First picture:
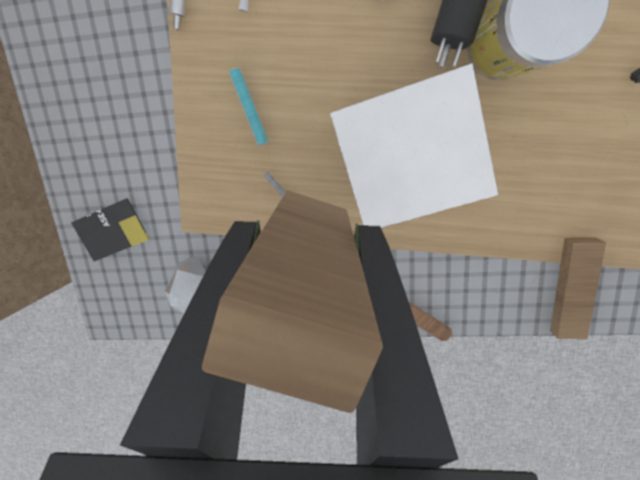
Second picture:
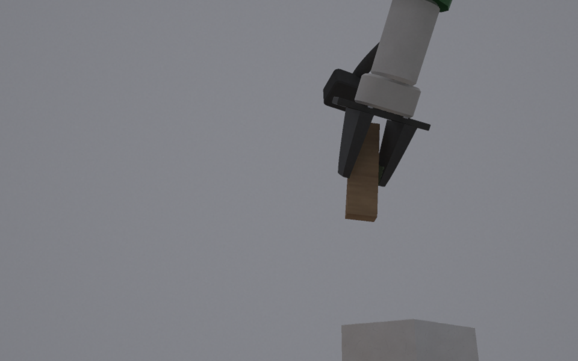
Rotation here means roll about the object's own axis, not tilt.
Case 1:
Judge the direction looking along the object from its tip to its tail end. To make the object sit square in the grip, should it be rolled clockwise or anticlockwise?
clockwise
